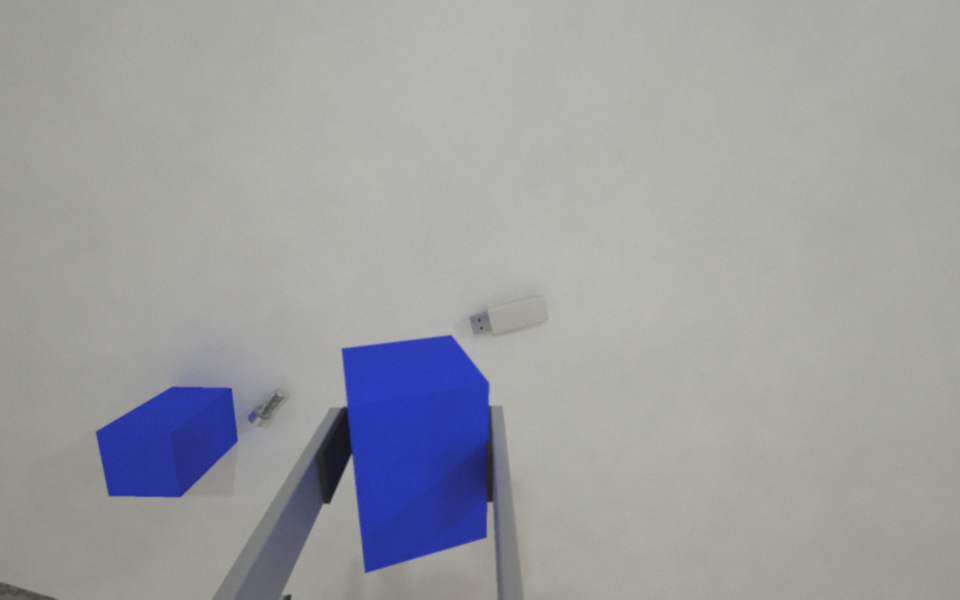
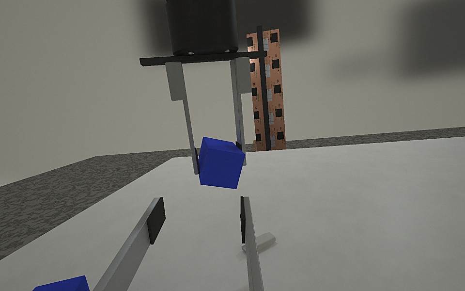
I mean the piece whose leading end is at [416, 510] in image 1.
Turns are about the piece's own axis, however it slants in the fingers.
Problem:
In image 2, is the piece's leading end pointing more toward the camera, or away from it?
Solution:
Toward
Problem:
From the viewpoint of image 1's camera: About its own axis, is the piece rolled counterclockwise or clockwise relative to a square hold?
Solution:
Counterclockwise
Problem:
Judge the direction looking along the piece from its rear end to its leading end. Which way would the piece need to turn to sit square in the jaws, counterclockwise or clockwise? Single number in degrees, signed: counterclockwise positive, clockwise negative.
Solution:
-19
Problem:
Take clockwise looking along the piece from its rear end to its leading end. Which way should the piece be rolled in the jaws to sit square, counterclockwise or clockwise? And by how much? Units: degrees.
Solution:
19° clockwise
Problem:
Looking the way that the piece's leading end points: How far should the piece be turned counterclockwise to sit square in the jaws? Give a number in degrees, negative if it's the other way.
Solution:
-19
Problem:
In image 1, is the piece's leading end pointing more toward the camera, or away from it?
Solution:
Away
